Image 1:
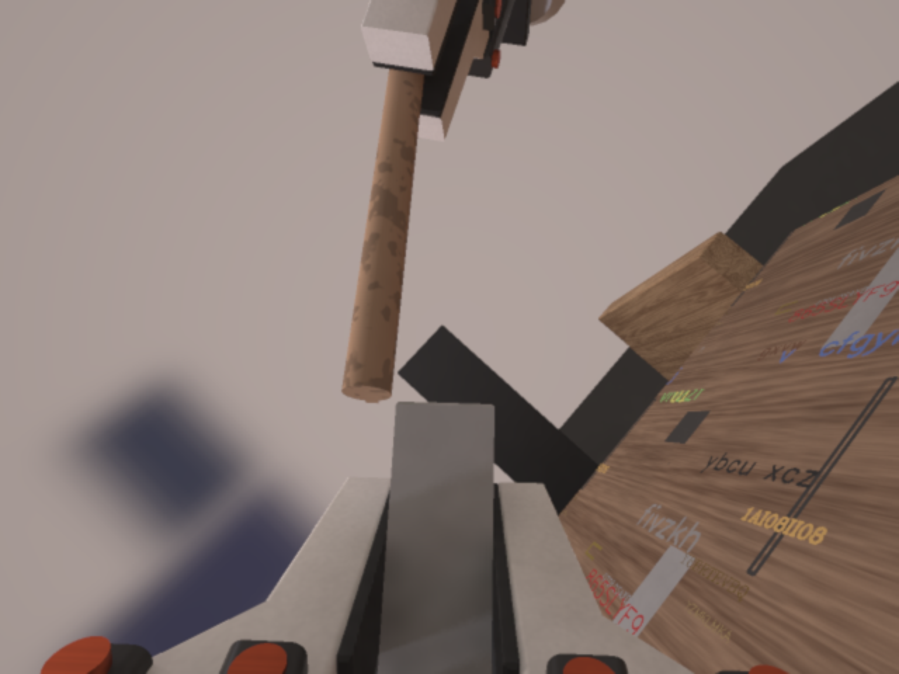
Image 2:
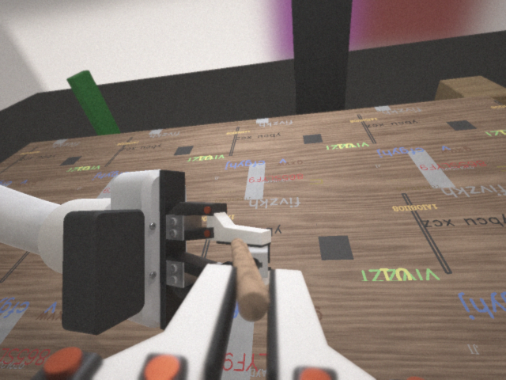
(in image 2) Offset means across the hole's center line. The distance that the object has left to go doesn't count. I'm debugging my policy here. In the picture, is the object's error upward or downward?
Upward
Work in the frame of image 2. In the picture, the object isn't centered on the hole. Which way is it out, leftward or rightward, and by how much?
Leftward, 8.3 mm
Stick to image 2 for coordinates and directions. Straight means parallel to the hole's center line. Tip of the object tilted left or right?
Left
